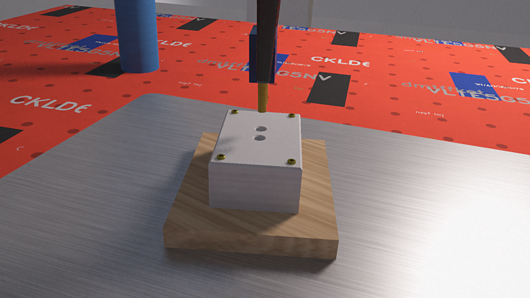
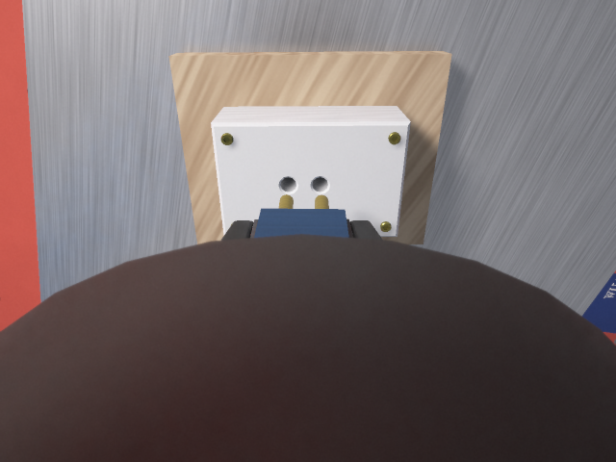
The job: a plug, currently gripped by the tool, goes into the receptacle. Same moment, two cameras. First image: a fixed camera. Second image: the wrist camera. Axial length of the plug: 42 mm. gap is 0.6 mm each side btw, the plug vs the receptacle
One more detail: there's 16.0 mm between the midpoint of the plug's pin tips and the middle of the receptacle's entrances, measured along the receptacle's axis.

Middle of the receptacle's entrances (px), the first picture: (259, 133)
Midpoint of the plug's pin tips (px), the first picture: (262, 107)
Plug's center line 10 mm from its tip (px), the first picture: (263, 90)
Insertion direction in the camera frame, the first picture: [-0.04, 0.89, 0.46]
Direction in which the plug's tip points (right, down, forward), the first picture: [-0.02, 0.89, 0.45]
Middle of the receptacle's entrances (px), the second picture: (304, 185)
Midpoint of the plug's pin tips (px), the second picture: (304, 200)
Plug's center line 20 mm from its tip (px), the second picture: (302, 230)
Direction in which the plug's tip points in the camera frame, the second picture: [0.02, -0.50, 0.87]
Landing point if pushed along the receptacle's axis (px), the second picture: (304, 183)
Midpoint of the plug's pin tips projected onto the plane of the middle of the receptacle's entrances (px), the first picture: (261, 133)
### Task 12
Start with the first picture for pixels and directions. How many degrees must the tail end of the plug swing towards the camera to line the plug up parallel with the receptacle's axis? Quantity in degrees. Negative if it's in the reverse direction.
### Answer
1
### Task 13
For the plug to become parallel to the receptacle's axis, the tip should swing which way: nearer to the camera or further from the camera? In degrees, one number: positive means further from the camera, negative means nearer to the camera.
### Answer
1
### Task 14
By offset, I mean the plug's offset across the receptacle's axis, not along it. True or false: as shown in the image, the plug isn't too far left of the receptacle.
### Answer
True
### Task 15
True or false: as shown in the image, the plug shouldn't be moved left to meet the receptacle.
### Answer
False
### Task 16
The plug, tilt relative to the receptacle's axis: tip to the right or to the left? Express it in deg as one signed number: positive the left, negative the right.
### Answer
-2
